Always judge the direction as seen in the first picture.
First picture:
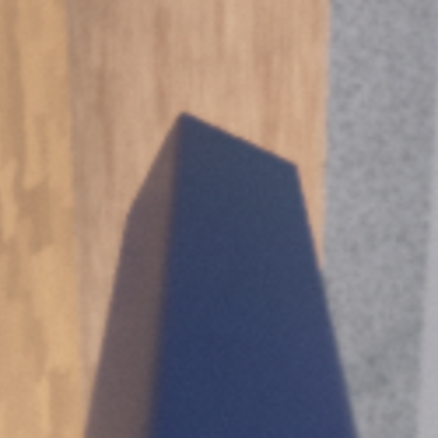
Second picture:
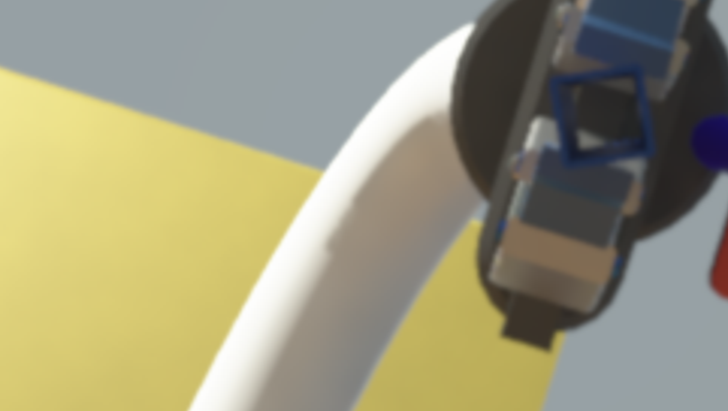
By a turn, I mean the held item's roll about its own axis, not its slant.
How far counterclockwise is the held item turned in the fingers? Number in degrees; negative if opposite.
-26.2
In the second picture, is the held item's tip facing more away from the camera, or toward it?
toward
